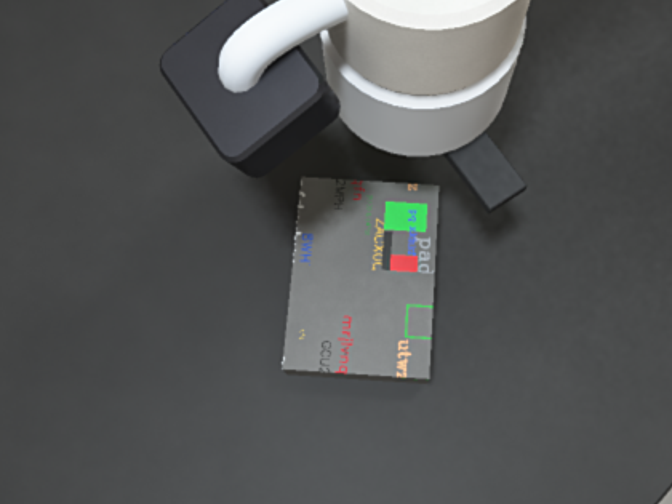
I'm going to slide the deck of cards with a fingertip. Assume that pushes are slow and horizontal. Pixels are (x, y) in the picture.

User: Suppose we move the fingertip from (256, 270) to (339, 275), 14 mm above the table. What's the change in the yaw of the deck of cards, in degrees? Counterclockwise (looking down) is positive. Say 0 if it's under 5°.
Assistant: 0
